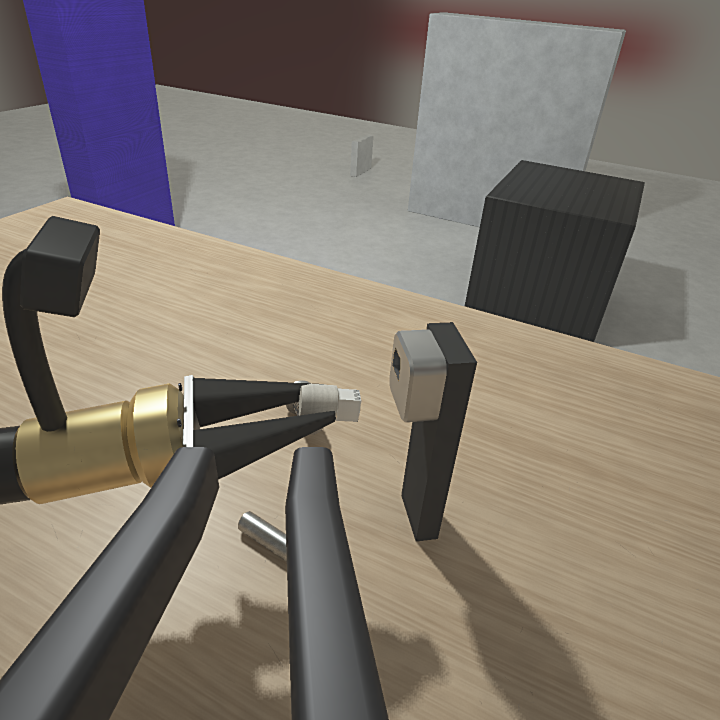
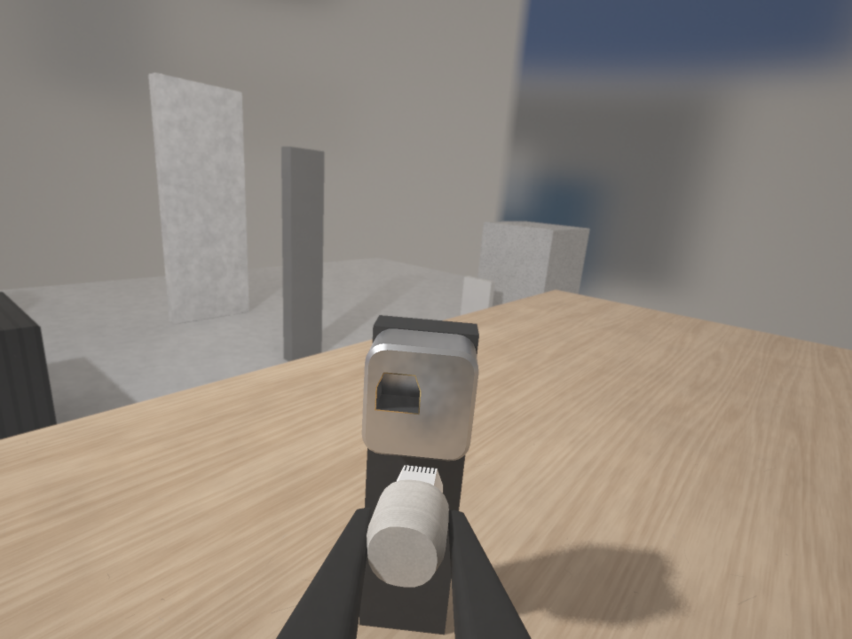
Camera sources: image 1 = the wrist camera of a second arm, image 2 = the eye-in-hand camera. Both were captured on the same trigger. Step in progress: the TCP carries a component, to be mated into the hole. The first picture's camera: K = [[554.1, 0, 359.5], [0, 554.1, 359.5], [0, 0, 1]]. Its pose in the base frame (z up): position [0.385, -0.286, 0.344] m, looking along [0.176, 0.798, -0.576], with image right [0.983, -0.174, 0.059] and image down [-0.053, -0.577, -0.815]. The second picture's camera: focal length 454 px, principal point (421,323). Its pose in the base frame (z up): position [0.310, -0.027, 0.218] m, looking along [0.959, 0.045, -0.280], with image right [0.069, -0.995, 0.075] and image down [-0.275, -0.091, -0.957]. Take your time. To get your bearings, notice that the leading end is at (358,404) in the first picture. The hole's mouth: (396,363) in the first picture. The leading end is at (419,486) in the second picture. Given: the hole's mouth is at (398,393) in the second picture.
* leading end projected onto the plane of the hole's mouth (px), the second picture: (423,447)
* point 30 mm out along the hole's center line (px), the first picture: (349,365)

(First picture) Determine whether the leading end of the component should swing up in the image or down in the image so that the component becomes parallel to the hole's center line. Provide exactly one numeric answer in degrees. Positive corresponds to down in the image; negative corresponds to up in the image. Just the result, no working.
-7.6
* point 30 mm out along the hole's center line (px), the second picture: (387,433)
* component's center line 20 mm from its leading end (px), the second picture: (411,520)
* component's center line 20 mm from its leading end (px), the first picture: (326,402)
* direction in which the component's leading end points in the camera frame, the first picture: [0.98, 0.08, 0.19]

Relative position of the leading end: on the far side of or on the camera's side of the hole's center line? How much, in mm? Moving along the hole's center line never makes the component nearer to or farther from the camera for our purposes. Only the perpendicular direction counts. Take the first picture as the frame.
4.7 mm to the far side

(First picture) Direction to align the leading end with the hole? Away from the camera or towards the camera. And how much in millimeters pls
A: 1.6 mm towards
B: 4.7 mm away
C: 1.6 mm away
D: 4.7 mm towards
D
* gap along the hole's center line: 25.3 mm
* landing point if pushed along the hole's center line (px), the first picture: (397,401)
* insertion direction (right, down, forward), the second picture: [0.06, -0.28, 0.96]

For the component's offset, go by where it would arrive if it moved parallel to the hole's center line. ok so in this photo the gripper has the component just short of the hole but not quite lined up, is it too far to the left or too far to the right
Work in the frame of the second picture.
too far to the right

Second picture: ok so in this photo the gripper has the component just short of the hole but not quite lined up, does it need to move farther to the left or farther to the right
farther to the left
